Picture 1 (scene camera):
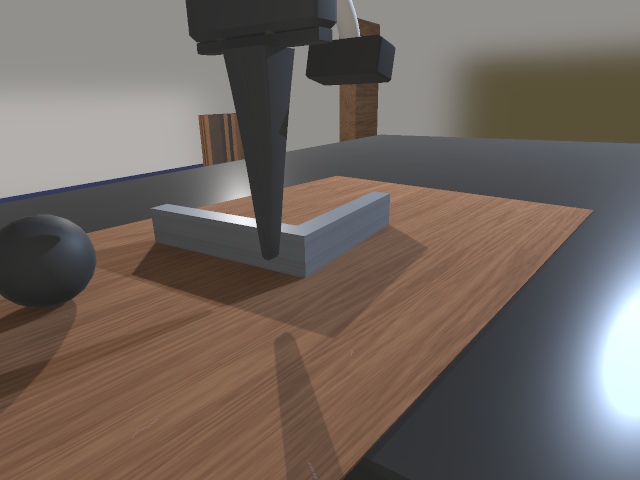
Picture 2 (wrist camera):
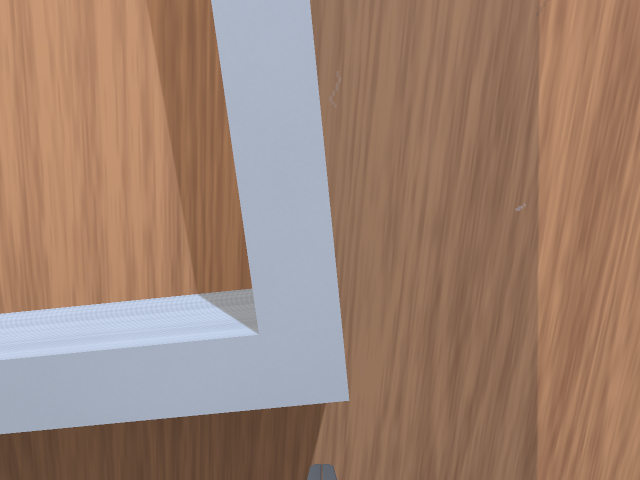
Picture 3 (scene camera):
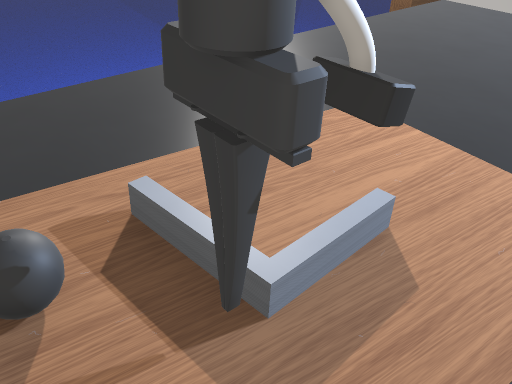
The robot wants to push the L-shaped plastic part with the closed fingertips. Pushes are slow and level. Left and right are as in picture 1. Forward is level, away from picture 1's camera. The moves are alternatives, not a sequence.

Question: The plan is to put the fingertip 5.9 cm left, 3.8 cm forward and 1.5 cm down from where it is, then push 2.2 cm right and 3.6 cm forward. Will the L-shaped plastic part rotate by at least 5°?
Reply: Yes

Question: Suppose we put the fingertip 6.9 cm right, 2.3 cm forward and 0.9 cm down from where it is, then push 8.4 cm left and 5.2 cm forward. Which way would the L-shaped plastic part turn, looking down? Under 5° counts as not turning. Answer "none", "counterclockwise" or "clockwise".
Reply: clockwise

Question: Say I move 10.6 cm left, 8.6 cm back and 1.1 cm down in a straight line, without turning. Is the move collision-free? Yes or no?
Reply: Yes

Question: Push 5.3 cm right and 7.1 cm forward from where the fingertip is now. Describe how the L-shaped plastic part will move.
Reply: It slides, and turns counterclockwise by about 30° (seen from above).

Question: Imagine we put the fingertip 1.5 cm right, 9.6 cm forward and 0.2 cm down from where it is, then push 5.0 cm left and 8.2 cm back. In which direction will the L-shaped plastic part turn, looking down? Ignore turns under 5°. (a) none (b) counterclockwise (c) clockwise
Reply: a

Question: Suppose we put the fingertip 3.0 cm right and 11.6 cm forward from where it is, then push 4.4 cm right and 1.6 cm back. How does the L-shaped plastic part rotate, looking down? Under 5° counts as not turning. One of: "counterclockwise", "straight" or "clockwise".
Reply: clockwise

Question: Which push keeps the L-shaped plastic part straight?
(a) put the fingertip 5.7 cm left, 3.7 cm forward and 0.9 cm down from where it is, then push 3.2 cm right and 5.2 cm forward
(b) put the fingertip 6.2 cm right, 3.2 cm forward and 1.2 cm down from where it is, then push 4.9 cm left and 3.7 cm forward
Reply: (b)

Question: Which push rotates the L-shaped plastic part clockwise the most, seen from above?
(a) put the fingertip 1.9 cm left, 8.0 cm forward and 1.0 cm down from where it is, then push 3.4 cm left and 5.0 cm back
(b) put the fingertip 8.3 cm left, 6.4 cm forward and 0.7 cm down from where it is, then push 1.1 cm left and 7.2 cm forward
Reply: (b)

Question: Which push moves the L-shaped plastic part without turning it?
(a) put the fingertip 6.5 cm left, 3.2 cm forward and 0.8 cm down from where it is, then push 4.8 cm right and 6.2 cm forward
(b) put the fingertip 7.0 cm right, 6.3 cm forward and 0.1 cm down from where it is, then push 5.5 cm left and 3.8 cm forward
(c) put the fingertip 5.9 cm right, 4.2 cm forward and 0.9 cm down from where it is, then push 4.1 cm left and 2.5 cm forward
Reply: (c)
